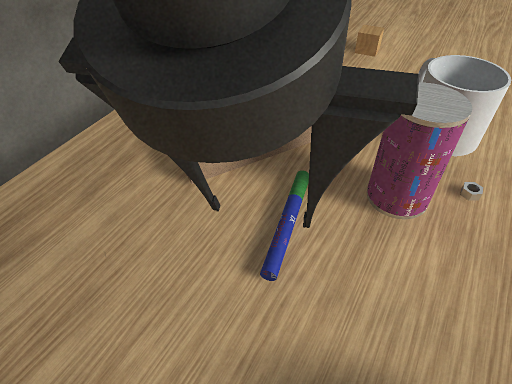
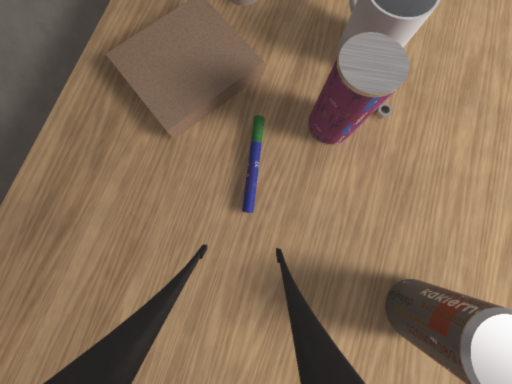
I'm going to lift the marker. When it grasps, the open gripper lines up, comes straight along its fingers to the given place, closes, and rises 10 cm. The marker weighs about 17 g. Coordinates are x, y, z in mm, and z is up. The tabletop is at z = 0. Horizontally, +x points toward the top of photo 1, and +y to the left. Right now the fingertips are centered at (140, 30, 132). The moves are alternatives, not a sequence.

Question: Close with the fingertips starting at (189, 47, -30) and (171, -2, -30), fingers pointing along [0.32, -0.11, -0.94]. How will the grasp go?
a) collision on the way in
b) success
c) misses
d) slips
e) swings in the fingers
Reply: a

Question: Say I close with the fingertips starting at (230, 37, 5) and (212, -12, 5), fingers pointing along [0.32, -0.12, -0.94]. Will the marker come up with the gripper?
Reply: Yes.

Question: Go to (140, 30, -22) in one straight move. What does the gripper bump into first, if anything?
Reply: The table

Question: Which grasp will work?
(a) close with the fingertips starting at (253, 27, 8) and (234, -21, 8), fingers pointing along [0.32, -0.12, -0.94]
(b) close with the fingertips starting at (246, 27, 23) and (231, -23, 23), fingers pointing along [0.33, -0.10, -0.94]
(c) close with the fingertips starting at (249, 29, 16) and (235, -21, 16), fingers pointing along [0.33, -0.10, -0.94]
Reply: (a)

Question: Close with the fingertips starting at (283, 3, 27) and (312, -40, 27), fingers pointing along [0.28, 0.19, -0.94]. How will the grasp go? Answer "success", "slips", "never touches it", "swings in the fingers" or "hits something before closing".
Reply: never touches it

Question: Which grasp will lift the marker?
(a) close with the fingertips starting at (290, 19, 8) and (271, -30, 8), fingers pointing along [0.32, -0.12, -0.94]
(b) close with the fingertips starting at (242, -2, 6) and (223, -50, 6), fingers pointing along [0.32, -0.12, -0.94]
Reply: (a)
